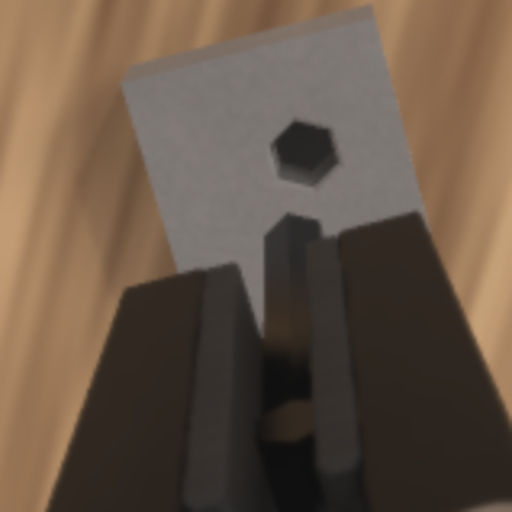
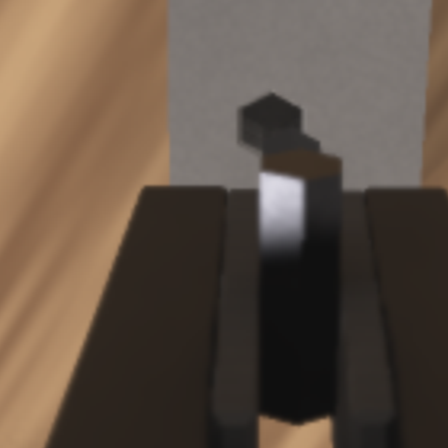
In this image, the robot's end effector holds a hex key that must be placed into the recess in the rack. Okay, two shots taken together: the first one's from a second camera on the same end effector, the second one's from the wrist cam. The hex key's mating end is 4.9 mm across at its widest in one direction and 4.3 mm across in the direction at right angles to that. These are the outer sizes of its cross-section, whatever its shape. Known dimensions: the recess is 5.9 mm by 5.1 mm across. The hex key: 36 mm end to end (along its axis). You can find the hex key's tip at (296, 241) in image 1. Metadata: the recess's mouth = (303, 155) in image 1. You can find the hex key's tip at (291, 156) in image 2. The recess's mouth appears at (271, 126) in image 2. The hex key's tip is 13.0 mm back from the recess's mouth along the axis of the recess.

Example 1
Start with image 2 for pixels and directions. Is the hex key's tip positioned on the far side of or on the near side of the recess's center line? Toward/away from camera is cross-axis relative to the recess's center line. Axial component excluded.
Near side

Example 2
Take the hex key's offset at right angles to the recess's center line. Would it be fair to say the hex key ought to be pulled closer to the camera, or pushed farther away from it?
pushed

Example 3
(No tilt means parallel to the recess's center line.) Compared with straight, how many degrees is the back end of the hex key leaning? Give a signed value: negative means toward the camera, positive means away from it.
-4°
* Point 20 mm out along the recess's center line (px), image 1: (302, 224)
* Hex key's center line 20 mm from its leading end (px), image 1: (300, 353)
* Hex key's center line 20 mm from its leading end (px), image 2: (294, 263)
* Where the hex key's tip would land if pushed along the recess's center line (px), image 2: (289, 91)
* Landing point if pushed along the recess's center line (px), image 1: (297, 195)
